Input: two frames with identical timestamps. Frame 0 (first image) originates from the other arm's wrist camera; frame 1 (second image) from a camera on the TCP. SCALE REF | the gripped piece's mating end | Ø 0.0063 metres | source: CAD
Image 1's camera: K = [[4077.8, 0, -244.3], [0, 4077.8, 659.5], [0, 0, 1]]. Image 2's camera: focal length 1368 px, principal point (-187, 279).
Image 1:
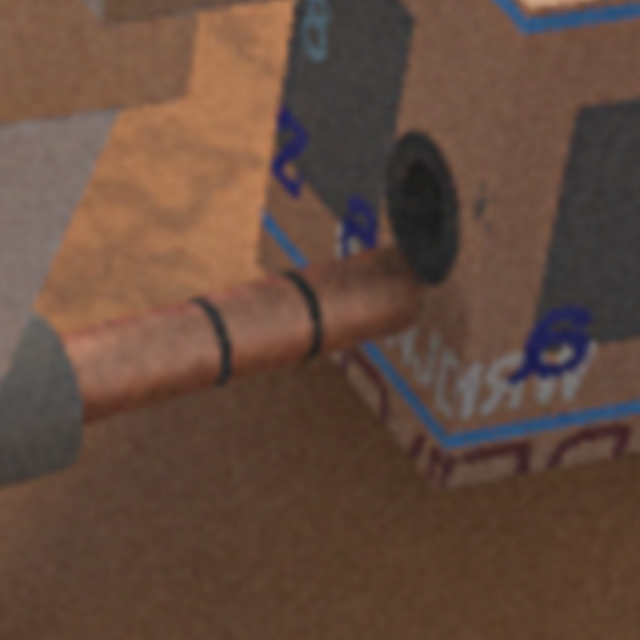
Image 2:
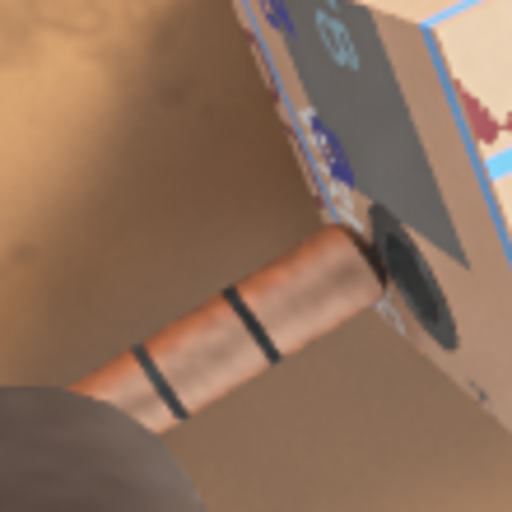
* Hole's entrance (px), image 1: (422, 208)
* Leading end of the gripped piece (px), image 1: (404, 286)
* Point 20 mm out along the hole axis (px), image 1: (160, 251)
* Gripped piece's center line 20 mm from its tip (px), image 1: (164, 354)
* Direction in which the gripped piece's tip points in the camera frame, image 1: [0.88, -0.27, 0.38]
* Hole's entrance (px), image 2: (412, 277)
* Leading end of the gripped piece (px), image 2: (369, 252)
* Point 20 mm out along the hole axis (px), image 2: (131, 406)
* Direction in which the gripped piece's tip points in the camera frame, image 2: [0.81, -0.55, -0.20]
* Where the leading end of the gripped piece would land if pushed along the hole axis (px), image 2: (375, 249)
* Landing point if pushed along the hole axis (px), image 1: (410, 285)
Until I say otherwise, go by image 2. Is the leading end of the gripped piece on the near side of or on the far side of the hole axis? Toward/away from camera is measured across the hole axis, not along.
Far side
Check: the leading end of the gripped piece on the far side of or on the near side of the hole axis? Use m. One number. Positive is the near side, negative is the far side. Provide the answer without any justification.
-0.0057
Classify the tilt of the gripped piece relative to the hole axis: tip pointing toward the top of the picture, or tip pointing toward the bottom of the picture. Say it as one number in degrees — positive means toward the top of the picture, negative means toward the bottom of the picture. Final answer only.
7
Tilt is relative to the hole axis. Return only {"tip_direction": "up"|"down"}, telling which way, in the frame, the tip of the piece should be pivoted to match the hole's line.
{"tip_direction": "down"}
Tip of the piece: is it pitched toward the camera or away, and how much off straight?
Toward, 4°
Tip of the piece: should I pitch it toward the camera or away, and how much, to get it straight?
Away, 4°
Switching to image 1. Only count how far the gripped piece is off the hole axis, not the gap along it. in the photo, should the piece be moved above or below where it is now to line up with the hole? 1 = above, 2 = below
1
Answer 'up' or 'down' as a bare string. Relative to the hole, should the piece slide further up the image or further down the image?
up
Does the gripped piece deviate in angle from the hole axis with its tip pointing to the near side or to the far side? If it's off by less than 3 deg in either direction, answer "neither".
Far side
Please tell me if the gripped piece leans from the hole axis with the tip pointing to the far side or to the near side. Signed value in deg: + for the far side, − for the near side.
6
